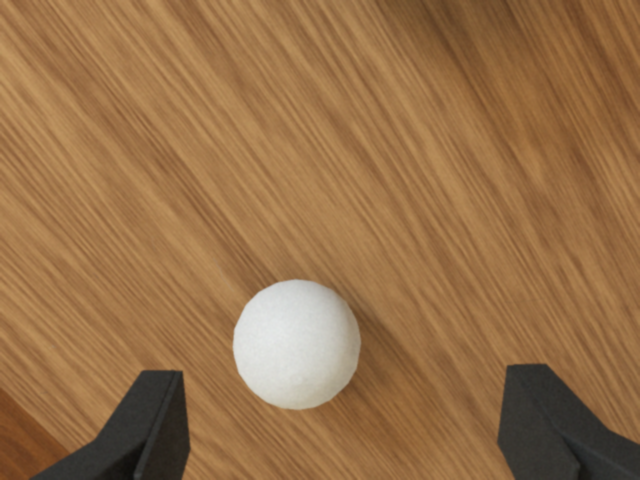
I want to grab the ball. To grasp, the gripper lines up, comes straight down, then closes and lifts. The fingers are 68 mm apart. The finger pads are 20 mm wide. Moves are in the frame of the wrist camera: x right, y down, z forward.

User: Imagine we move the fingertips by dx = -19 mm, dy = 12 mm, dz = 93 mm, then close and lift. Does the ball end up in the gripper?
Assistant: No

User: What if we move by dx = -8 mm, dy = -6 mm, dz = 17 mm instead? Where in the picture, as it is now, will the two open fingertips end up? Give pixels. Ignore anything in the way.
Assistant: (174, 362) and (446, 357)

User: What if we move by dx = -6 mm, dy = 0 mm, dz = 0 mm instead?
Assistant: (157, 410) and (471, 404)

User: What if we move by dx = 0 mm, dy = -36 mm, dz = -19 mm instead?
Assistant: (161, 244) and (535, 240)

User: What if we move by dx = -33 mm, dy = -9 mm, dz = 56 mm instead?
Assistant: (126, 326) and (339, 323)

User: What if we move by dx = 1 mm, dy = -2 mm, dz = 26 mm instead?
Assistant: (216, 370) and (472, 366)
